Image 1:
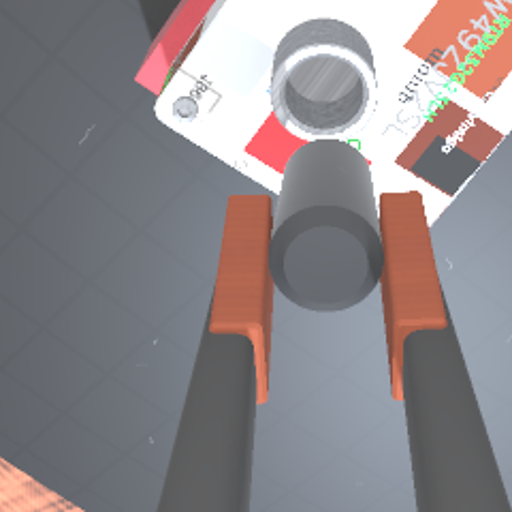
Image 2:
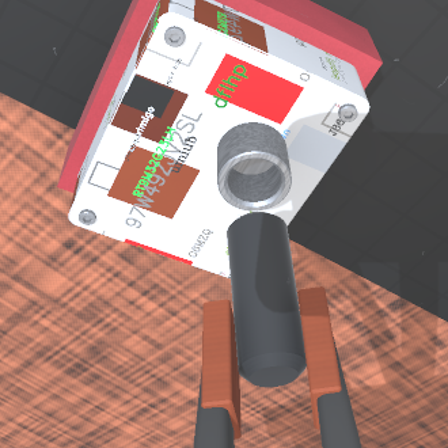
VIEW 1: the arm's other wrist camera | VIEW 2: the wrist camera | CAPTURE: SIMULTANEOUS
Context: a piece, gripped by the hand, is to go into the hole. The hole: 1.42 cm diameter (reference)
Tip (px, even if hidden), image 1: (327, 178)
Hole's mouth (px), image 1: (324, 95)
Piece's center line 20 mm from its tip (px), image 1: (326, 217)
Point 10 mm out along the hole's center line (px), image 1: (324, 118)
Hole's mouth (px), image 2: (254, 183)
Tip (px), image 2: (256, 225)
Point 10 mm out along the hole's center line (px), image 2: (256, 207)
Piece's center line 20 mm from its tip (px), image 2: (264, 298)
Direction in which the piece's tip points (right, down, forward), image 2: [-0.06, -0.80, 0.60]
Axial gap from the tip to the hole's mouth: 22.4 mm
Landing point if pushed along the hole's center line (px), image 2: (251, 168)
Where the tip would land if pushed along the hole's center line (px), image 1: (325, 119)
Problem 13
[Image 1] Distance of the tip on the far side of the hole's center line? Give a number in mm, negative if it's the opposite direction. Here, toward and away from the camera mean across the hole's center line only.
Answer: 4.8
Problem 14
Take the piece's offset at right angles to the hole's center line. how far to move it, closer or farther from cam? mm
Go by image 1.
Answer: closer, 4.8 mm
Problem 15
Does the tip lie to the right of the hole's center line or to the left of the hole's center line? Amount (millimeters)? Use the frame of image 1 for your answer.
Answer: 0.2 mm right
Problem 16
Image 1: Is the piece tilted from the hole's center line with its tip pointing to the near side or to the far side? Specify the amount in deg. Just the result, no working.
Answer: 12° to the far side
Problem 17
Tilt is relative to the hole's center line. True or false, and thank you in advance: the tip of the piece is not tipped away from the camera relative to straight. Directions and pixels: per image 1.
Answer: False
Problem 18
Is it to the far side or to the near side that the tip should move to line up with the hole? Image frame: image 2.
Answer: Far side
